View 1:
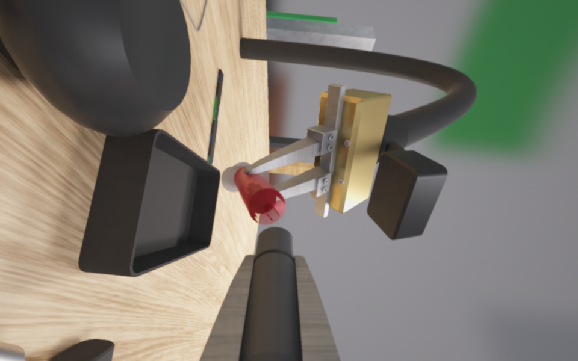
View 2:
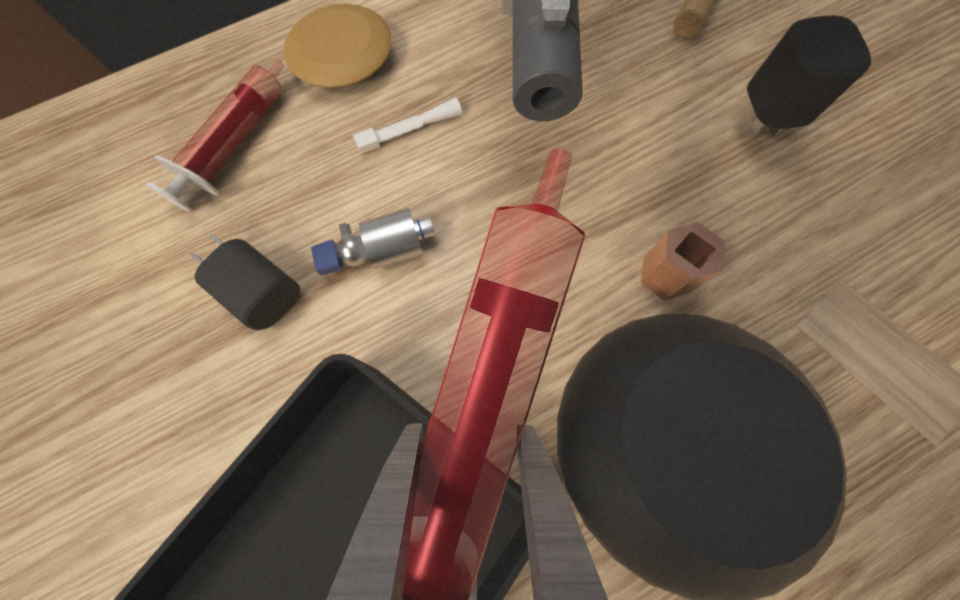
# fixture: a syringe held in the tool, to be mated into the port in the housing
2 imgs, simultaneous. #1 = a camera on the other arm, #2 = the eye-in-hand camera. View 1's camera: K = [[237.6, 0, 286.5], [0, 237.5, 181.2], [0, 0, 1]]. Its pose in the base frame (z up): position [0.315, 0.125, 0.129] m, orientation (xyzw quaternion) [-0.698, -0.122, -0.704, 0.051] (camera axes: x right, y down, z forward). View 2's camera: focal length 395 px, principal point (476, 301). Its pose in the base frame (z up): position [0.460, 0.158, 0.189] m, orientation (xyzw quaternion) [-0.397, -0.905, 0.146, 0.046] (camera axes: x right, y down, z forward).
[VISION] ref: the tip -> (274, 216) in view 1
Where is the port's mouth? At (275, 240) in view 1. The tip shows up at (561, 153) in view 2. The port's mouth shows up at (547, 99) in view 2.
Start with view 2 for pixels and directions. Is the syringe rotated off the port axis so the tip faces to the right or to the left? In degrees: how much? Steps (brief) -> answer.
Tip at (561, 153)
50 mm back along its center line: (484, 399)
If it were straight, that would be at (570, 426)
The difference has a component of 91.0 px to the left
At about 5.6 px/mm, that's 91.0 / 5.6 = 16.2 mm
Its back end leans asin(16.2 / 50) = 19° that way, so its tip points to the right
So: right, 19°
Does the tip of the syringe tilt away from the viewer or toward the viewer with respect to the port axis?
toward
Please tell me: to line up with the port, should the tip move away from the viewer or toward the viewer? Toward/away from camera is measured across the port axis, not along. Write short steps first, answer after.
View 2: tip at (561, 153), port at (547, 99)
View 1: tip at (274, 216), port at (275, 240)
Let g be the gap along the axis, d the offset away from view 2's camera, and s the offset to the right in view 2
s ≈ 2.4 mm
In view 2 it looks 9.5 mm out along the axis: 0.76 g + 0.65 d - 0.01 s = 9.5
In view 1 it looks -0.7 mm across the axis (right is positive): -0.98 d + 0.21 s = -0.7
Solving: g = 11.5 mm, d = 1.2 mm
So: toward
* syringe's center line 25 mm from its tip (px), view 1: (262, 200)
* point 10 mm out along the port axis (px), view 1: (276, 223)
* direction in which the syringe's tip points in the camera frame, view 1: [0.30, 0.19, -0.93]
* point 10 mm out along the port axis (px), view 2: (548, 144)
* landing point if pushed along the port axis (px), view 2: (559, 102)
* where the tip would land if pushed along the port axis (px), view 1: (273, 234)
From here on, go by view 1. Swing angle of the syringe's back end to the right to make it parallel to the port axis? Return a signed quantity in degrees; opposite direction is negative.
+15
